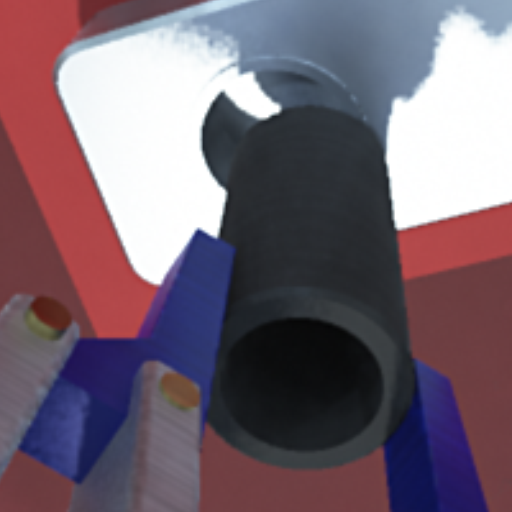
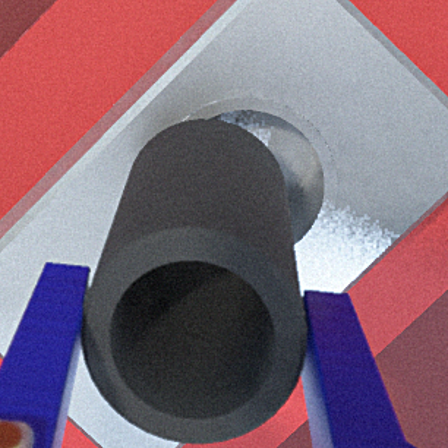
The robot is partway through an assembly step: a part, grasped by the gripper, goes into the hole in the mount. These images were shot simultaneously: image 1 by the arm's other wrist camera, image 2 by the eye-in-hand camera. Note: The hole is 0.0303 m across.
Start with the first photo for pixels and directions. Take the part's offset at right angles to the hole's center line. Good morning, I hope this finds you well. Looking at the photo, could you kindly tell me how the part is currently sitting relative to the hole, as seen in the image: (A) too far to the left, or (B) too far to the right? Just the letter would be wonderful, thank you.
B
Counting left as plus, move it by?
7 mm
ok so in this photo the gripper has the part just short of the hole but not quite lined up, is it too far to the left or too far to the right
too far to the right
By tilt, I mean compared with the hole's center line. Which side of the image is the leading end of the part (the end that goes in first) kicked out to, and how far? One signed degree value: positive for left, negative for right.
2°
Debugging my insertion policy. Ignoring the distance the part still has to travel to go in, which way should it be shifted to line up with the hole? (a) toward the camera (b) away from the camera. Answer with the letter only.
a
